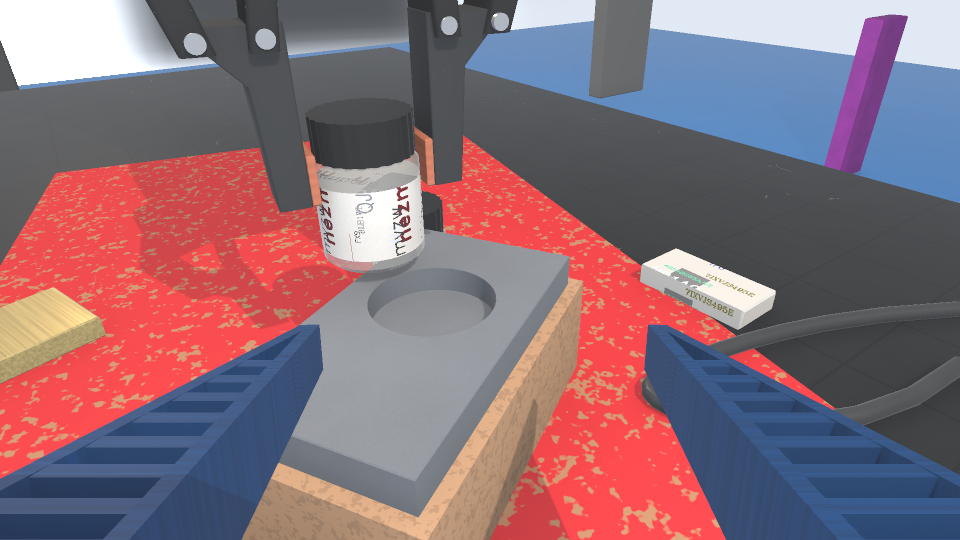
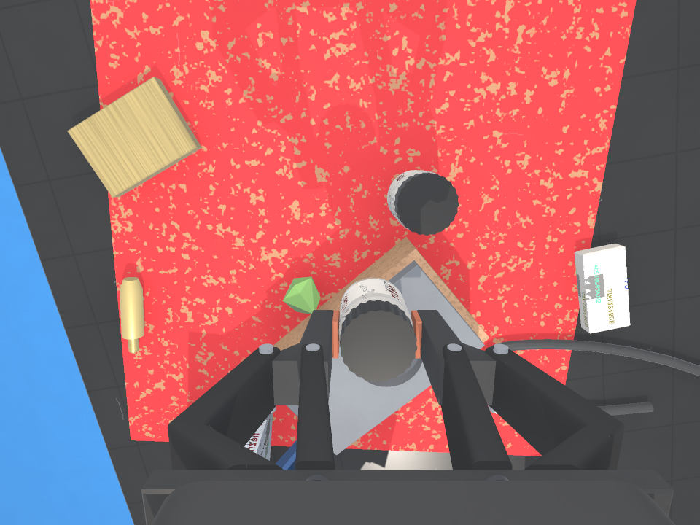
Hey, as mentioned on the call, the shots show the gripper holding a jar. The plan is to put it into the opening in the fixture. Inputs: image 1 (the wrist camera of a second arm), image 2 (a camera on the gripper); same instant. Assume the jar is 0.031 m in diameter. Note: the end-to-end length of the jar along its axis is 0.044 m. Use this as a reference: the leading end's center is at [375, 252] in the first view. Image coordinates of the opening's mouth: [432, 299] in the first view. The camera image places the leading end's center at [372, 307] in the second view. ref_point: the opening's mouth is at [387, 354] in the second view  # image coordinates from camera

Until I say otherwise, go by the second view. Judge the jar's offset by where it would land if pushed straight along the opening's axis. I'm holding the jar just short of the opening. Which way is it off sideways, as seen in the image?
Left.
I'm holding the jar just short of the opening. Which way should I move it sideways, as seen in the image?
Right.
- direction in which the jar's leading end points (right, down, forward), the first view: [0.01, 0.87, 0.49]
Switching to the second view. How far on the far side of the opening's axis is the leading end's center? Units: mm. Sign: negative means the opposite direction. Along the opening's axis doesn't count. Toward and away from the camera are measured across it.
-28.2
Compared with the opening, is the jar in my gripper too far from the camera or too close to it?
It's too close to the camera.
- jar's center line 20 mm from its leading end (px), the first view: [368, 192]
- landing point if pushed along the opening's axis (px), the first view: [377, 264]
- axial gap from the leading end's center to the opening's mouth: 4.6 mm
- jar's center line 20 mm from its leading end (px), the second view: [374, 322]
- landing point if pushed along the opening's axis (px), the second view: [371, 304]
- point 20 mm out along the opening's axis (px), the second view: [391, 373]
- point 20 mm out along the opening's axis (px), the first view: [428, 236]
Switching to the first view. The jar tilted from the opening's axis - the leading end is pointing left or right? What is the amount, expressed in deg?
0°
